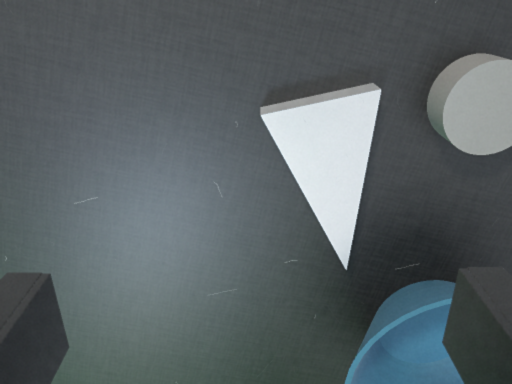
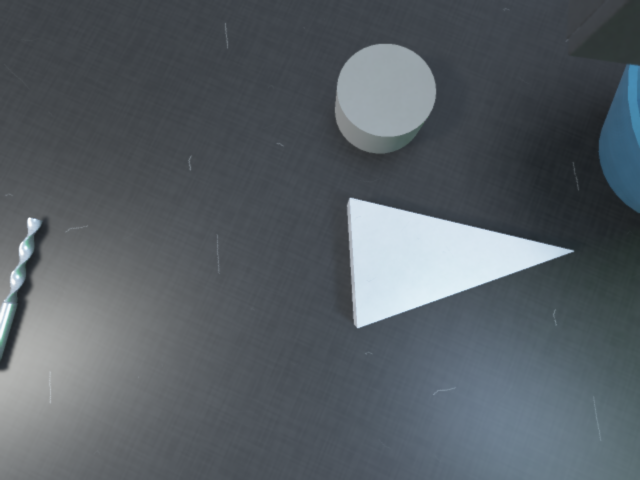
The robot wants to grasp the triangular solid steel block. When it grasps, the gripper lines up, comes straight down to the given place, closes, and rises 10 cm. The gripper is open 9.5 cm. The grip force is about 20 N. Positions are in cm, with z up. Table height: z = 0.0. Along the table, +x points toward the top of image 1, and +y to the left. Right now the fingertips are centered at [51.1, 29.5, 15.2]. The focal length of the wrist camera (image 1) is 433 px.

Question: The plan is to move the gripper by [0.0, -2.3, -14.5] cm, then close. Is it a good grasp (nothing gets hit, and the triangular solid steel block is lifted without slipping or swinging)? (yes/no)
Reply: yes

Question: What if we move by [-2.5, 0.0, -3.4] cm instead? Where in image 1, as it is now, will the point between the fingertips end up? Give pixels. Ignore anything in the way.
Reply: [254, 298]

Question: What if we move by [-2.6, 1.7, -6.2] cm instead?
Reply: [210, 255]

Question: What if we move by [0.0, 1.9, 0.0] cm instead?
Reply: [176, 309]
